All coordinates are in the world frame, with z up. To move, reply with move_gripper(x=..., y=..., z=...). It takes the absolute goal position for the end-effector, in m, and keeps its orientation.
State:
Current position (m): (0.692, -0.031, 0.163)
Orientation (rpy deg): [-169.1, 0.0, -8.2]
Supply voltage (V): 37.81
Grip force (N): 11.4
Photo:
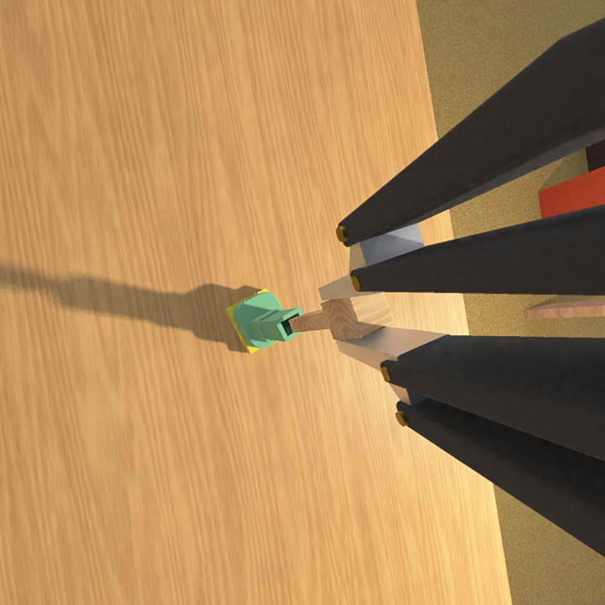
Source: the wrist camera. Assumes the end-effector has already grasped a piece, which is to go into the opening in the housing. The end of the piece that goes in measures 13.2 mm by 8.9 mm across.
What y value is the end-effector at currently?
-0.031

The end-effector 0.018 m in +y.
move_gripper(x=0.692, y=-0.013, z=0.163)
